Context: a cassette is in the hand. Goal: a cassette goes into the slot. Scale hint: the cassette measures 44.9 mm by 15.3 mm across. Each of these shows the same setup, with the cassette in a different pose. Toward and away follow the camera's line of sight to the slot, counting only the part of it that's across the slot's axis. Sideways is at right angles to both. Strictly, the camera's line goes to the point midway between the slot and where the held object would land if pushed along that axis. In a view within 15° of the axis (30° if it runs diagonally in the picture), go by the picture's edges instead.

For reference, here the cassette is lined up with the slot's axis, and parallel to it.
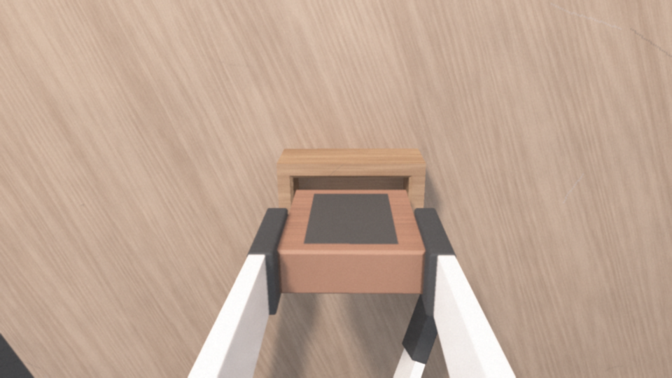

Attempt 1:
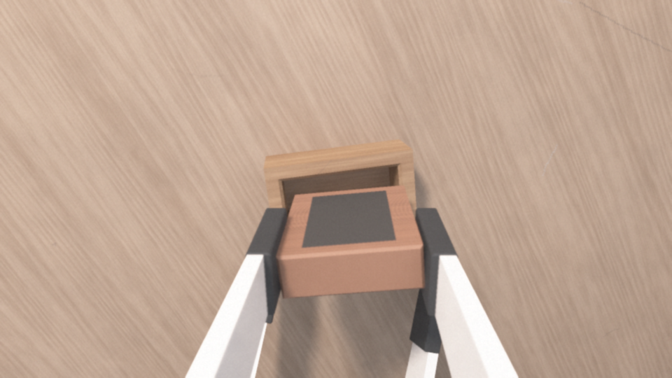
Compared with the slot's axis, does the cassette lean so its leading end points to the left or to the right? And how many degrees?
Right, 9 degrees
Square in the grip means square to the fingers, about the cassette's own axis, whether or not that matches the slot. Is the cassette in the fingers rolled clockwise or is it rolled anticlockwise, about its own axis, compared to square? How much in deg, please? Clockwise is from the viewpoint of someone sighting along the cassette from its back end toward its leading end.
Anticlockwise, 5 degrees
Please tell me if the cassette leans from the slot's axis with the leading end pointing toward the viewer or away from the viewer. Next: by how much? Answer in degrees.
Toward, 1 degree

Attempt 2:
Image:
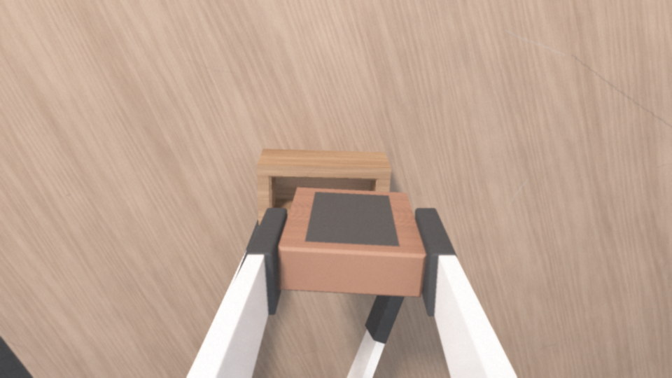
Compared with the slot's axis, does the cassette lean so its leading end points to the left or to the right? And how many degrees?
Right, 3 degrees
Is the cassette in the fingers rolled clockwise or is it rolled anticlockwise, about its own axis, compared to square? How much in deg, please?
Clockwise, 3 degrees
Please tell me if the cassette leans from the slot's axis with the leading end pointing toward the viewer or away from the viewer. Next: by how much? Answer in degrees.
Away, 3 degrees

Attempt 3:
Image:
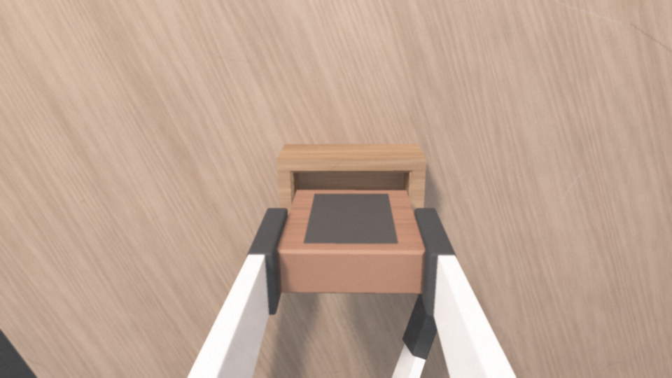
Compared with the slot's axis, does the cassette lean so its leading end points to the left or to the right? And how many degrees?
0 degrees
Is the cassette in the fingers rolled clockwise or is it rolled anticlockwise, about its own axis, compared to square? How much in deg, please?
0 degrees
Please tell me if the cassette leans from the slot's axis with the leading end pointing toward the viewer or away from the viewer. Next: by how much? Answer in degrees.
0 degrees

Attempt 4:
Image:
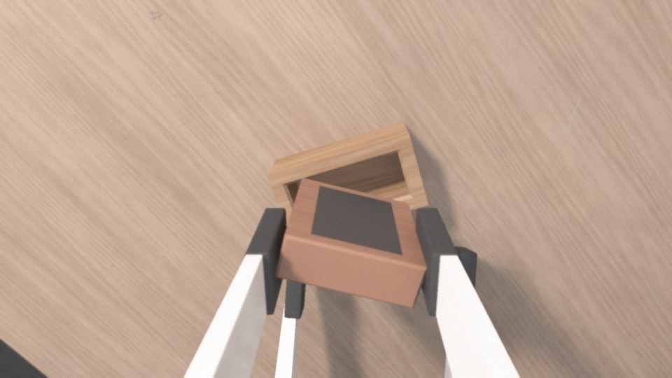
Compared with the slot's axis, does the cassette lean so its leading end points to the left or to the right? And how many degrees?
0 degrees
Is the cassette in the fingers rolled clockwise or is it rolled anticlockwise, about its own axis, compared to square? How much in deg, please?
Clockwise, 14 degrees
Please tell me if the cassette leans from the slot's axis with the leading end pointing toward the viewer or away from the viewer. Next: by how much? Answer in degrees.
0 degrees

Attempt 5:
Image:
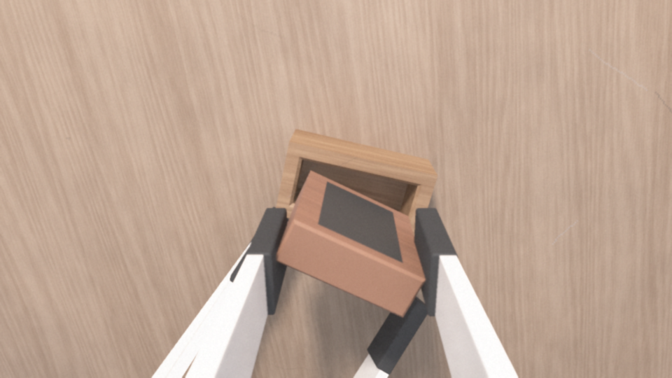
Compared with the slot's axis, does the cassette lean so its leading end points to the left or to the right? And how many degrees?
Right, 1 degree
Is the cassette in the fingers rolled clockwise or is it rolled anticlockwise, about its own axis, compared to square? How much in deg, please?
Clockwise, 26 degrees
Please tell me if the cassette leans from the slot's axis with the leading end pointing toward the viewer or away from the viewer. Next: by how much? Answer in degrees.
Away, 1 degree

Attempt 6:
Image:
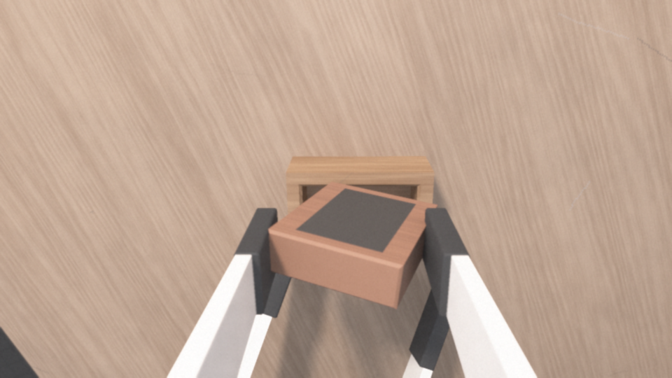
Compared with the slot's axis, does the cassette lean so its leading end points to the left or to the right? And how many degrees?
Right, 20 degrees
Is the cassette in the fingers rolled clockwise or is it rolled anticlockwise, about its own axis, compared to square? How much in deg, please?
Clockwise, 6 degrees
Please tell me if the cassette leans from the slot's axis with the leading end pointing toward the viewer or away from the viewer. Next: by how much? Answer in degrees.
Away, 4 degrees

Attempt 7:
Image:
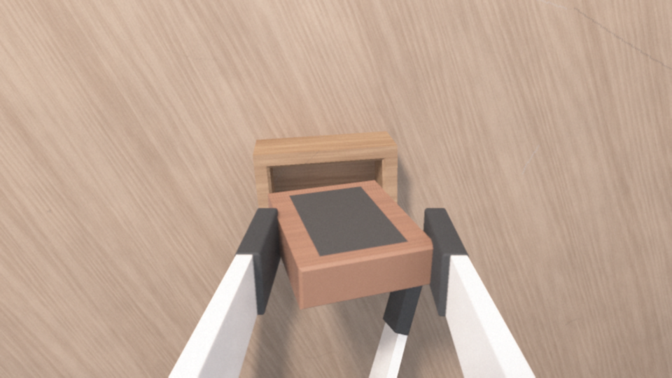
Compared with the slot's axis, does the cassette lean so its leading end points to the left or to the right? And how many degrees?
Left, 11 degrees
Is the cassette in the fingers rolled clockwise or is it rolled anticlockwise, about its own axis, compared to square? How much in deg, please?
Clockwise, 1 degree
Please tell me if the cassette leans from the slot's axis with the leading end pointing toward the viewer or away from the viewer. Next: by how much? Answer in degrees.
Toward, 5 degrees
